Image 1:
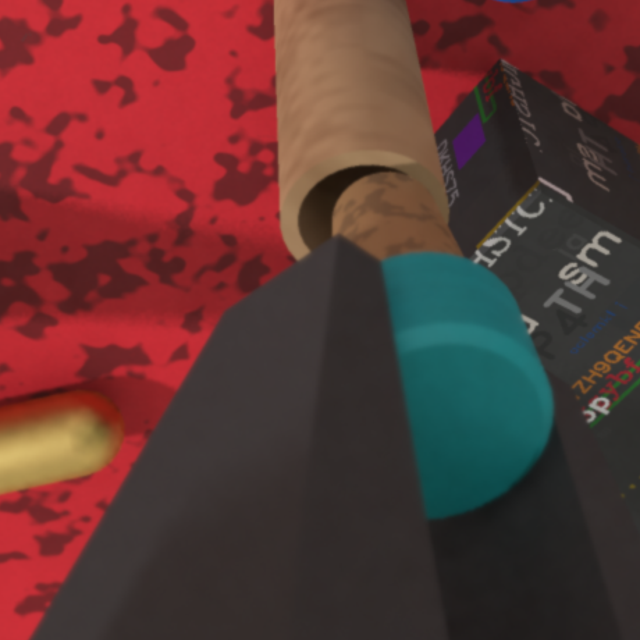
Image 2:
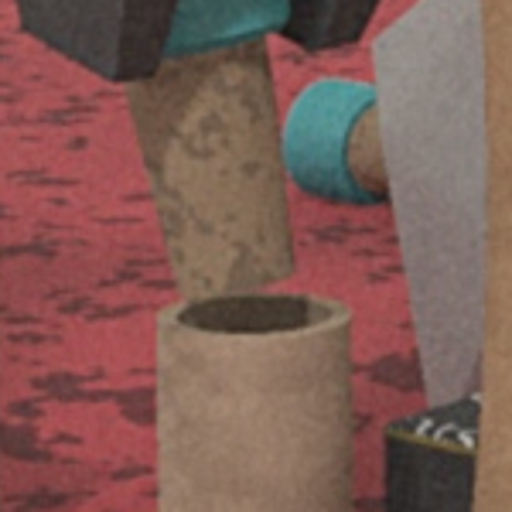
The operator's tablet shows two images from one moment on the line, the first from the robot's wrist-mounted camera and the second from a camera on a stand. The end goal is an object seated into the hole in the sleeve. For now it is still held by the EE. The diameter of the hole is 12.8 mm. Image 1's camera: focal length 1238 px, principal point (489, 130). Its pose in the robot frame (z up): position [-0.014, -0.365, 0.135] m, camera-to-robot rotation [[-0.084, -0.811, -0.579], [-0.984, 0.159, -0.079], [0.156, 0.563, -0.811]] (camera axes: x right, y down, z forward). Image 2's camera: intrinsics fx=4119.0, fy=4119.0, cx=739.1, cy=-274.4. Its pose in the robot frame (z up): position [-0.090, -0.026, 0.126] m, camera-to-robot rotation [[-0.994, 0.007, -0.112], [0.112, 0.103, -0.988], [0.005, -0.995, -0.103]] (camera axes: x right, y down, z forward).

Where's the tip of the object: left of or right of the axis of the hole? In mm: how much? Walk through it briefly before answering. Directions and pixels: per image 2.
Leading end at (237, 282), hole at (254, 315)
Gap along the axis ≈ 2.3 mm
Pushed straight in, it lands at (237, 309)
Its miss has a component of 16.5 px left
Scale that way ≈ 12.18 px/mm
Offset = 16.5 / 12.18 = 1.4 mm
Answer: left, 1.4 mm
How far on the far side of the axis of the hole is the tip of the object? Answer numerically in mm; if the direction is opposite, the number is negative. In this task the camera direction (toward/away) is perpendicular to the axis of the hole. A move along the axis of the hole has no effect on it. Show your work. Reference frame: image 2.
Image 2: leading end at (237, 282), hole at (254, 315)
Image 1: leading end at (385, 219), hole at (365, 219)
Let g be the gap along the axis, d the offset away from image 2's camera, and s the offset to the right in image 2
s ≈ -1.4 mm
In image 2 it looks 2.7 mm out along the axis: 0.97 g + 0.24 d = 2.7
In image 1 it looks 1.8 mm across the axis (right is positive): 1.0 d + 0.06 s = 1.8
Solving: g = 2.3 mm, d = 1.9 mm
Answer: 1.9
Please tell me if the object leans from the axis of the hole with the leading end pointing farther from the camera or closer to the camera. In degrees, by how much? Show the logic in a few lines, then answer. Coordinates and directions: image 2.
If it were straight, the object would be seen about 76° from end-on
It's seen about 80° from end-on
Its rear end leans 80 - 76 = 4° farther from the camera, so its leading end points closer to the camera
Answer: closer, 4 degrees
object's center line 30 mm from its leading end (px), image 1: (434, 415)
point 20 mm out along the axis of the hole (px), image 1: (383, 370)
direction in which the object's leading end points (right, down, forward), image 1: [-0.19, -0.40, 0.90]
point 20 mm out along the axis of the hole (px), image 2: (252, 76)
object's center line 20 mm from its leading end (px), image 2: (192, 46)
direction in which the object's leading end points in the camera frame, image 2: [0.18, 0.98, 0.07]
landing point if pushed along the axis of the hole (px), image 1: (383, 204)
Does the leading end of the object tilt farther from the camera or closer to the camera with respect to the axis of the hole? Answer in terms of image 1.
farther
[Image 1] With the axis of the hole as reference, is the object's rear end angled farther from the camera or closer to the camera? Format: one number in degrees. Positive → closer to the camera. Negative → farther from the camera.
10
